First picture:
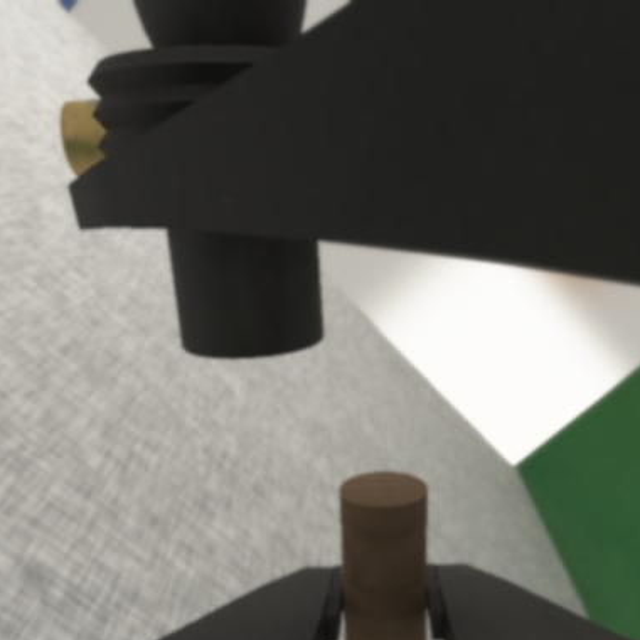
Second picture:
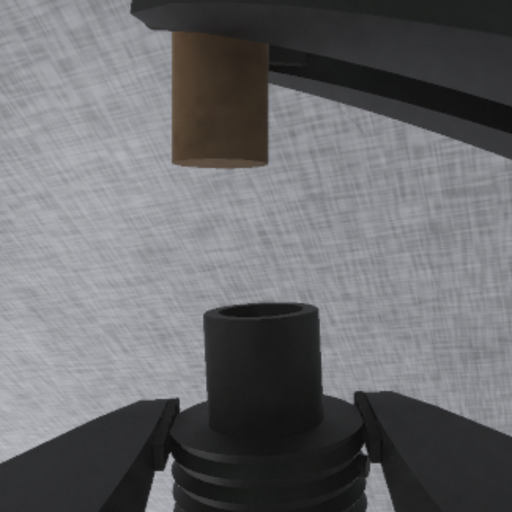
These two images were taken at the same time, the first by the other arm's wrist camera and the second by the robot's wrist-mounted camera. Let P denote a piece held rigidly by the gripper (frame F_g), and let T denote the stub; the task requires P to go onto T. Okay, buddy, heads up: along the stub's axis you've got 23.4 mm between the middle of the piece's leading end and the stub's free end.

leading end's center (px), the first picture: (254, 341)
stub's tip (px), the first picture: (383, 488)
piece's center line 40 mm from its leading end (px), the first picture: (224, 25)
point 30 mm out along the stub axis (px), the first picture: (380, 293)
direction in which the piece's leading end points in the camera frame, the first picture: [0.03, 0.95, 0.32]
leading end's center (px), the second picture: (260, 310)
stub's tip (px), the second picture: (220, 164)
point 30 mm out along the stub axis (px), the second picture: (219, 372)
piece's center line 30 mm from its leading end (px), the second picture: (269, 481)
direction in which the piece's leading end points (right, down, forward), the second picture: [-0.05, -1.00, -0.02]
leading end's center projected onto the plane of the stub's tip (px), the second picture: (261, 174)
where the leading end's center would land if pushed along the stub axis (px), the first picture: (264, 492)

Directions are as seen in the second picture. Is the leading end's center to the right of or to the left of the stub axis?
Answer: right

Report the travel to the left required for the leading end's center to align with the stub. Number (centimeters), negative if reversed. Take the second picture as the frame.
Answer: 0.64

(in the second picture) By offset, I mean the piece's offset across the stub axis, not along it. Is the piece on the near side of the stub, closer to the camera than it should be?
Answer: No

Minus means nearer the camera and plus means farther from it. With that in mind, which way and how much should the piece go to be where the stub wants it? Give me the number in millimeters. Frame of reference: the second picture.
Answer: -17.1 mm
